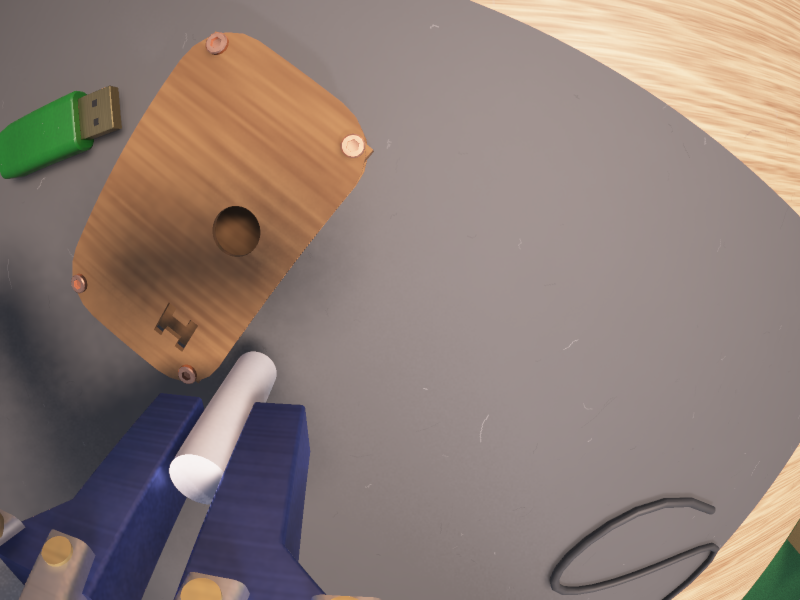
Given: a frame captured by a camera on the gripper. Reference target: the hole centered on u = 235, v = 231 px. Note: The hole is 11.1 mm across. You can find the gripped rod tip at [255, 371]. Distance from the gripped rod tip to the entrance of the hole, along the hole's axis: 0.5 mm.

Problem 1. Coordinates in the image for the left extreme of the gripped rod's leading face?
[235, 371]

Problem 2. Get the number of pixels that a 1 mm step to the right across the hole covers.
4.3

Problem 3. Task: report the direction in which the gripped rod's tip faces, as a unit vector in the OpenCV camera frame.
[-0.08, -0.27, 0.96]

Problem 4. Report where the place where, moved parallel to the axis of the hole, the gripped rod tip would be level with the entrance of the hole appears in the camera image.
[256, 370]

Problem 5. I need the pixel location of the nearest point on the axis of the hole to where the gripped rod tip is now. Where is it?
[235, 232]

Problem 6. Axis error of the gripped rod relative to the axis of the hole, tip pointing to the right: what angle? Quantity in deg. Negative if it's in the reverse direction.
-2

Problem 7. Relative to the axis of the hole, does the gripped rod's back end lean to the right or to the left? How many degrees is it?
right, 2°

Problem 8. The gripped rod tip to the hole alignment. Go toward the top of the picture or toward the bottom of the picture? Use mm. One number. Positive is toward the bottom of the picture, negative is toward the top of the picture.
-33.0

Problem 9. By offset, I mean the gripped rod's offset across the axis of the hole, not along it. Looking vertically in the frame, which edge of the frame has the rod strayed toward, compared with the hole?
The bottom edge

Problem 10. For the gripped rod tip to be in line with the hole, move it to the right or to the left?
left

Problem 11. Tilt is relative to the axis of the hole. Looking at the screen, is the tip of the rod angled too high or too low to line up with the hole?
Too low

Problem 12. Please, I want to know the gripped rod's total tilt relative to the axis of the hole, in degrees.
4°
